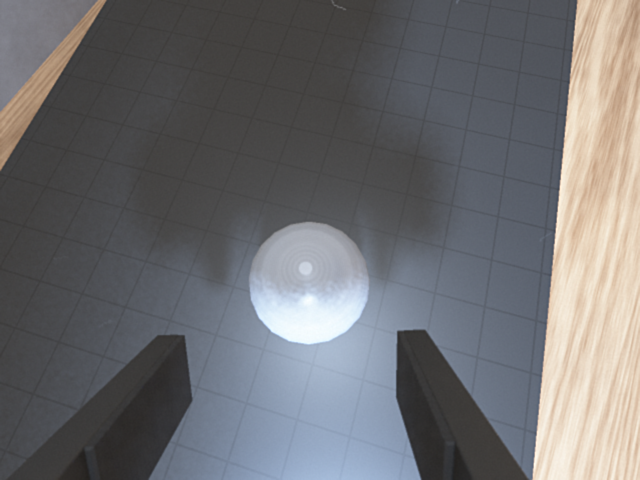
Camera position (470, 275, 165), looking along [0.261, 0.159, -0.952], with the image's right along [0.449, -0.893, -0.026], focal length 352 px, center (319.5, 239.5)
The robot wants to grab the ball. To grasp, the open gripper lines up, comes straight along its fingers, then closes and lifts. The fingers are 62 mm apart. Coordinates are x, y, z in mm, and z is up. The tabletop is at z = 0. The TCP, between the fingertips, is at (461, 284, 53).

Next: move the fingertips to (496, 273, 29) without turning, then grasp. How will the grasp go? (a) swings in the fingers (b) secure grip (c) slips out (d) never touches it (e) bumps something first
e
